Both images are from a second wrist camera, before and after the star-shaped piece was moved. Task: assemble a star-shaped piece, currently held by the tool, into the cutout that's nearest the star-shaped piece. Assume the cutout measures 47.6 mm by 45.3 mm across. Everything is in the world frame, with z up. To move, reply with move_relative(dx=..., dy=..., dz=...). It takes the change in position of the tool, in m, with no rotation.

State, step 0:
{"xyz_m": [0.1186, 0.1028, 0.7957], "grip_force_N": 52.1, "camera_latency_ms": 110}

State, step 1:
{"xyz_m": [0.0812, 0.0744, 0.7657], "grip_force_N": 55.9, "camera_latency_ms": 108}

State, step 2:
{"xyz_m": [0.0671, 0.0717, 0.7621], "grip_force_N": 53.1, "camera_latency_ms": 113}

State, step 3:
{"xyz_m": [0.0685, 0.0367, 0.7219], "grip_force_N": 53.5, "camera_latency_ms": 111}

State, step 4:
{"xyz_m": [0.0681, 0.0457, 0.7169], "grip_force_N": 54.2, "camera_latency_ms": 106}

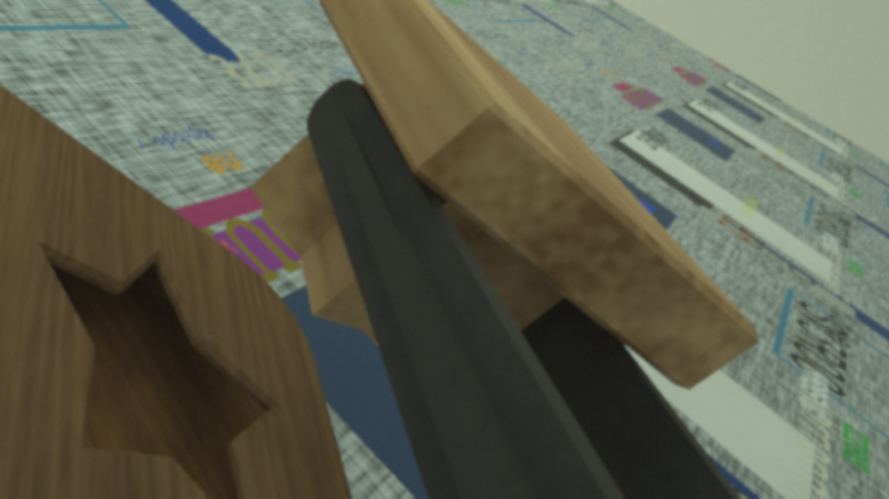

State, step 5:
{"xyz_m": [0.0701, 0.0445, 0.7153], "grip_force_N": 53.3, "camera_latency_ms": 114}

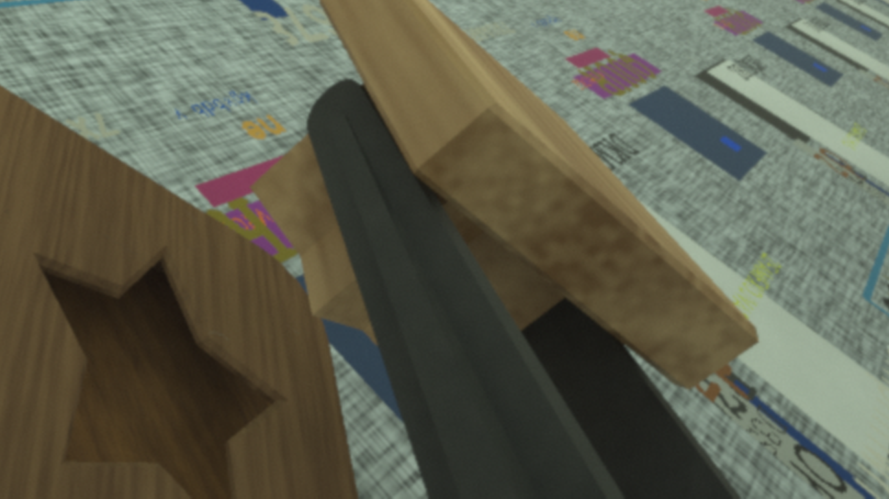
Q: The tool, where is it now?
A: [0.0701, 0.0445, 0.7153]

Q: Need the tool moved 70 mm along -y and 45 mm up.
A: move_relative(dx=0.0000, dy=-0.0700, dz=0.0450)

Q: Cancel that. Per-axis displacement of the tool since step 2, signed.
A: [0.0030, -0.0272, -0.0468]
